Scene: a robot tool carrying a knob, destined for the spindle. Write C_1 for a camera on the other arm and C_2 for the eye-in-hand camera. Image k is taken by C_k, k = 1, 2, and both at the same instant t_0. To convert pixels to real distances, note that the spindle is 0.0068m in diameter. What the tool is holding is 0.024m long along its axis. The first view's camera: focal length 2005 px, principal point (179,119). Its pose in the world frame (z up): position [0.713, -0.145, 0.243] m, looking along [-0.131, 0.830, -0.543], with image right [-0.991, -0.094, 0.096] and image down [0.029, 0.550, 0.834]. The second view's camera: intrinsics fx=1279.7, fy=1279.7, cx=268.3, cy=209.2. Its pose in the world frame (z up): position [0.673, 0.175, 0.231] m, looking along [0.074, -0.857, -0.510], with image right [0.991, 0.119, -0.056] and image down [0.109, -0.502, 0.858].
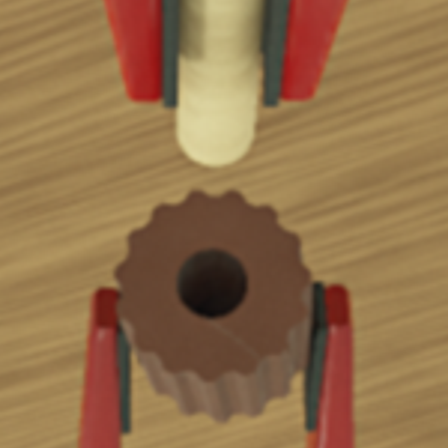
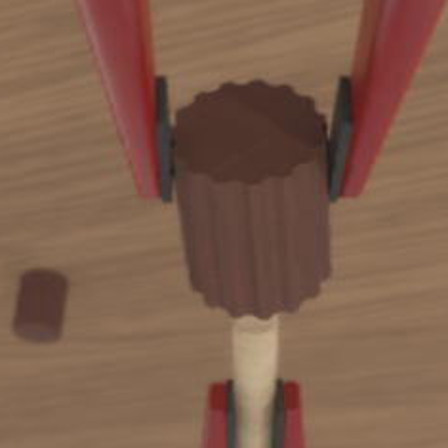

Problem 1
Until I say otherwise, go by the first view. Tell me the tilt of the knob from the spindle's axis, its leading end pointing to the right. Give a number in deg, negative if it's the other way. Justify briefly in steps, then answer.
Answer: Leading end at (212,283)
20 mm back along its center line: (221,327)
If it were straight, that would be at (209,347)
The difference has a component of 11.8 px to the right
At about 9.4 px/mm, that's 11.8 / 9.4 = 1.3 mm
Its rear end leans asin(1.3 / 20) = 4° that way, so its leading end points to the left
So: -4

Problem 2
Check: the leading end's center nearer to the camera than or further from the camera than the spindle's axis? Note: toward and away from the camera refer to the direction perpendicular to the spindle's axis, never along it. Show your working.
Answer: The first view: leading end at (212,283), spindle at (215,132)
The second view: leading end at (259,264), spindle at (255,319)
Let g be the gap along the axis, d the offset away from the first view's camera, and s the offset to the right in the first view
s ≈ 0.4 mm
In the first view it looks 14.7 mm out along the axis: 0.41 g - 0.91 d = 14.7
In the second view it looks 7.2 mm out along the axis: 0.57 g + 0.82 d - 0.09 s = 7.2
Solving: g = 21.8 mm, d = -6.3 mm
So: nearer

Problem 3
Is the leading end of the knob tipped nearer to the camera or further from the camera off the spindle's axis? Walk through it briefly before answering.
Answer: Leading end at (212,283)
20 mm back along its center line: (221,327)
If it were straight, that would be at (209,347)
The difference has a component of 20.4 px further from the camera
At about 8.98 px/mm, that's 20.4 / 8.98 = 2.3 mm
Its rear end leans asin(2.3 / 20) = 7° that way, so its leading end points nearer to the camera
So: nearer
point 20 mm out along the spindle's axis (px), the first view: (211,216)
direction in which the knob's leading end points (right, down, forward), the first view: [-0.07, -0.31, -0.95]
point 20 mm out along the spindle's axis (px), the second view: (257,236)
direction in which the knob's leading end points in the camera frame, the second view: [0.05, 0.71, 0.70]
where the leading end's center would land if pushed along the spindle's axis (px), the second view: (257,354)
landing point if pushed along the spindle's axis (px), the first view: (216,198)

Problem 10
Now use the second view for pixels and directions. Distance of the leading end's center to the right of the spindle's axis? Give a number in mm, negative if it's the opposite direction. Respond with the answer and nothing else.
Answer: 0.3
